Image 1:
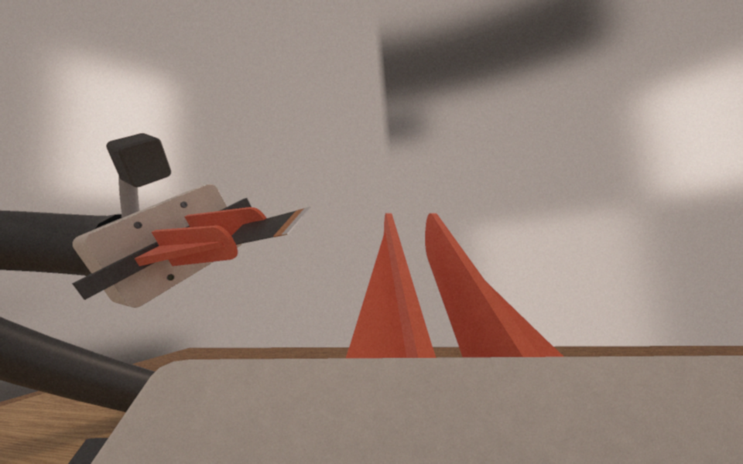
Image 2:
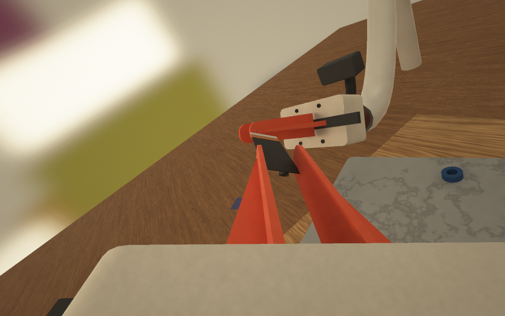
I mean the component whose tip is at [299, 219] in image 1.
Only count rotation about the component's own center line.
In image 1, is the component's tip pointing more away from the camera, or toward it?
Toward
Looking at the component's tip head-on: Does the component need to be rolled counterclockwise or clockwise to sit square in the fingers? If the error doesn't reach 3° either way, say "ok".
Clockwise
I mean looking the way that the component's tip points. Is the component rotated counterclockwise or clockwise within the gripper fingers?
Clockwise
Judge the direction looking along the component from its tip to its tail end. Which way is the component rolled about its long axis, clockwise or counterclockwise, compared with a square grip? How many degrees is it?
Counterclockwise, 12°
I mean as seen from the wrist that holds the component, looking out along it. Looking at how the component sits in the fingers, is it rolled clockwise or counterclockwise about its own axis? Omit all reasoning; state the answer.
Clockwise
